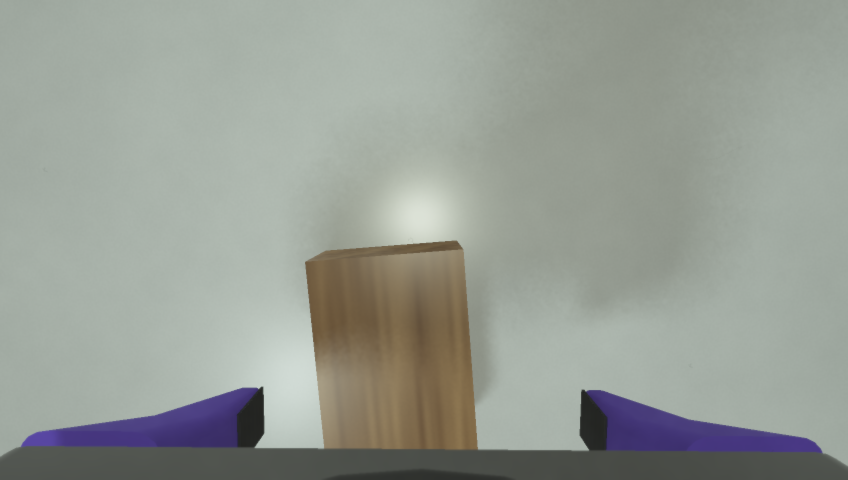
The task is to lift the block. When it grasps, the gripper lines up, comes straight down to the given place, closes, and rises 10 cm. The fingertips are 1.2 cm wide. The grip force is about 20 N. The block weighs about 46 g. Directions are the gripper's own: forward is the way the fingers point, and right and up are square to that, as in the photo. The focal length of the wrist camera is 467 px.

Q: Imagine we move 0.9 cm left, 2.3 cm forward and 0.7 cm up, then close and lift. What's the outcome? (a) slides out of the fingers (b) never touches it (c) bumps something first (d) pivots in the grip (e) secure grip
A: e
